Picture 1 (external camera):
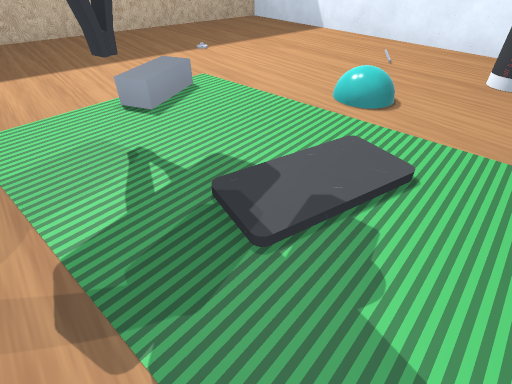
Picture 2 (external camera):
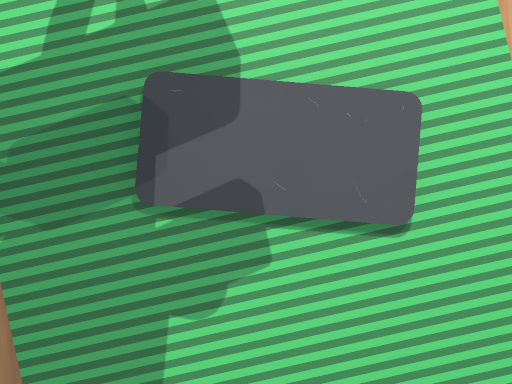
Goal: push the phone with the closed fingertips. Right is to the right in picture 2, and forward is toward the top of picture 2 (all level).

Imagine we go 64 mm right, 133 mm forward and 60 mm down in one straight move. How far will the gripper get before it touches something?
About 100 mm
